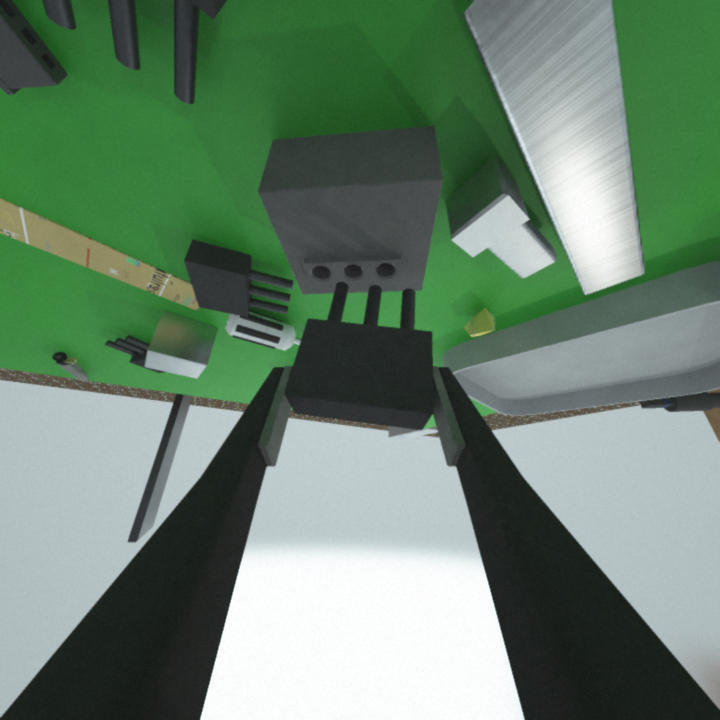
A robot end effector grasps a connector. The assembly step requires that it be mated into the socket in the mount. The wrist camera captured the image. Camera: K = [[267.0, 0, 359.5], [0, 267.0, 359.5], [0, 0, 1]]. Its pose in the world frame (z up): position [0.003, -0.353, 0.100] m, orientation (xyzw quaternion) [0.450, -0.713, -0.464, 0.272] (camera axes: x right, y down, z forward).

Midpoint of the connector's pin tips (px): (375, 290)
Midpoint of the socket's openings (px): (353, 272)
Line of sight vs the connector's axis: 43 degrees
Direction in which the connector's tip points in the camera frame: [0.13, -0.84, 0.53]
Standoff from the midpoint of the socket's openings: 7.6 mm
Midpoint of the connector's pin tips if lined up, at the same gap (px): (352, 289)
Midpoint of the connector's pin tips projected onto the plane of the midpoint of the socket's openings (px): (375, 273)
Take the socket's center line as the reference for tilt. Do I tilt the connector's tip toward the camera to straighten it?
Yes.
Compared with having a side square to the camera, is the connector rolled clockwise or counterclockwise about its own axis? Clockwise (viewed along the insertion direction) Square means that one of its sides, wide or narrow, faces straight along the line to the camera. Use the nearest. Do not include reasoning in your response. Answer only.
Counterclockwise
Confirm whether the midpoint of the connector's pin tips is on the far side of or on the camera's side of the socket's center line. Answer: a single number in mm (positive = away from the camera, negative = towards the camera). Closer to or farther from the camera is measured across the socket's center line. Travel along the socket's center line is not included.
0.2
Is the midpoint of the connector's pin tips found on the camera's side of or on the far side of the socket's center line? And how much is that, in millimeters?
Far side, 0.2 mm
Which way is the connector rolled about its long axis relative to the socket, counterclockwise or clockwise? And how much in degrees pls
Clockwise, 5 degrees
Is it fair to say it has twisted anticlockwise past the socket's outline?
No
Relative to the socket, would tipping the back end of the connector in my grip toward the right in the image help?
Yes
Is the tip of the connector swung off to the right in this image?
Yes.
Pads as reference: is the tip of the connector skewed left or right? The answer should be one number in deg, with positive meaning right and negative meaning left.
8
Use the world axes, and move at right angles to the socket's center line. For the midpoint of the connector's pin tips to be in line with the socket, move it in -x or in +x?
+x
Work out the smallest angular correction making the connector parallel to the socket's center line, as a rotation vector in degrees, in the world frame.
[2, -9, 0]
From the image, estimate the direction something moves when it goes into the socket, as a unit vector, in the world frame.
[0.00, 0.00, -1.00]
